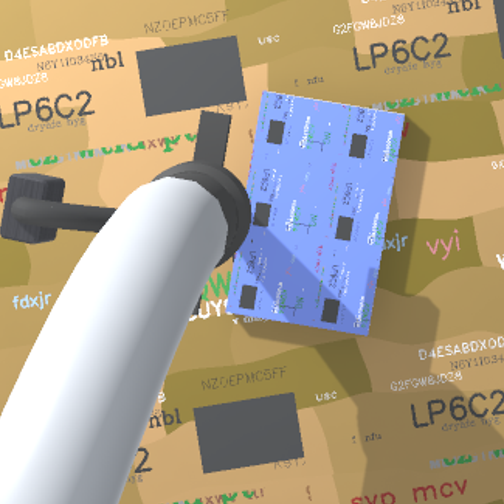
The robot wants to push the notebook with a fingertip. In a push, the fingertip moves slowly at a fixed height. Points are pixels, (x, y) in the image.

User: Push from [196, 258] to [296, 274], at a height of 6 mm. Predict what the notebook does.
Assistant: It slides, and turns counterclockwise by about 25° (seen from above).
